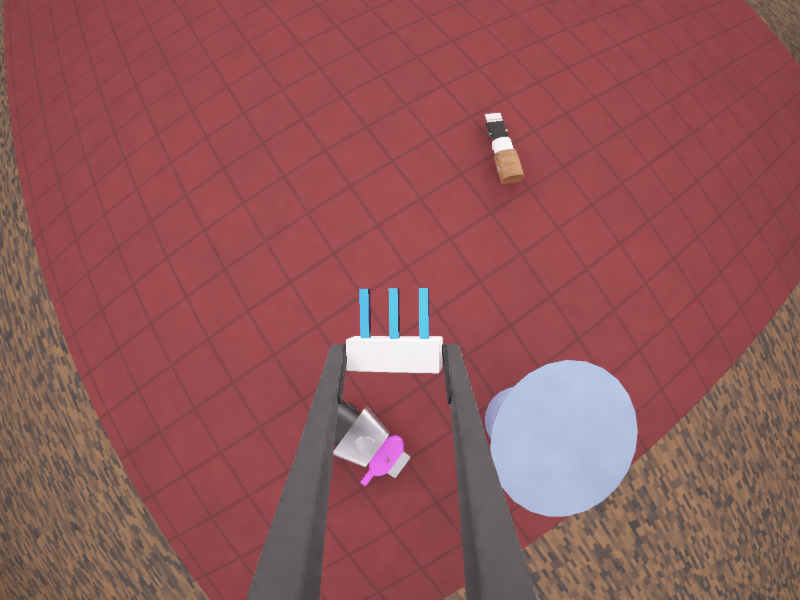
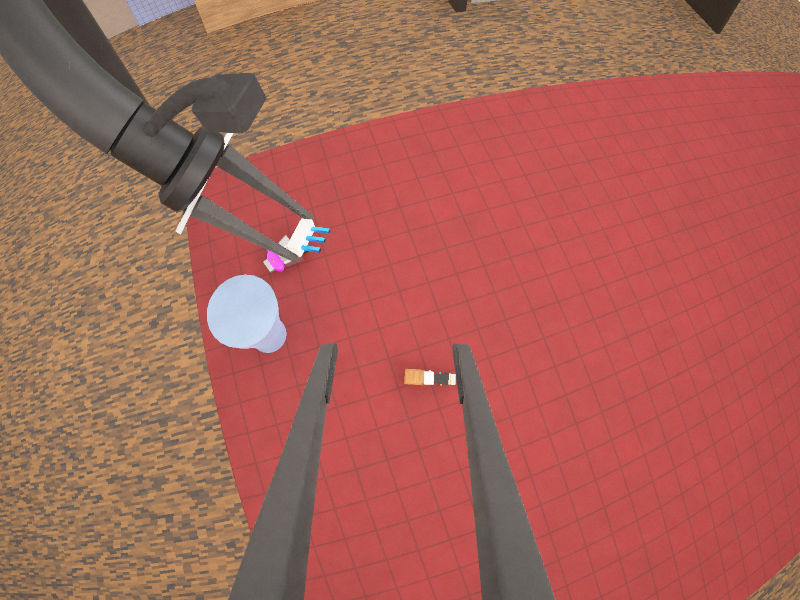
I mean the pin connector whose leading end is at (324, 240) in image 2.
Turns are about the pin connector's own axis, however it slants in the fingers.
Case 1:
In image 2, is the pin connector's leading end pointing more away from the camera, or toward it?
toward

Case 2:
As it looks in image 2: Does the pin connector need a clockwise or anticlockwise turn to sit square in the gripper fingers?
anticlockwise
